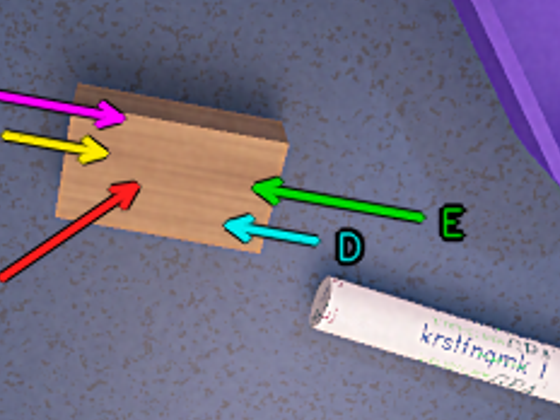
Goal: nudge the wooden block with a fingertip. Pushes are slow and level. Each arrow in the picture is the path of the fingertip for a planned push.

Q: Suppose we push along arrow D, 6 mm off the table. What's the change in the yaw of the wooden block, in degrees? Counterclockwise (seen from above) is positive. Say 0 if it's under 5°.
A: -10
